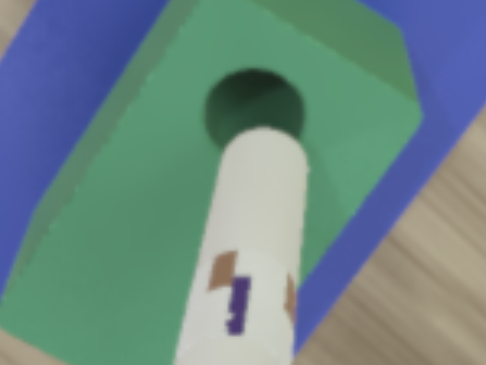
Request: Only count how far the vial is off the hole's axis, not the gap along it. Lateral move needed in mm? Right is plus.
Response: -2.1 mm

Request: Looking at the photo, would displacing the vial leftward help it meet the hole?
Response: Yes

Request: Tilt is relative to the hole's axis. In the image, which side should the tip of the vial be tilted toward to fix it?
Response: Left

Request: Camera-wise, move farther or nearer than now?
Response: Nearer
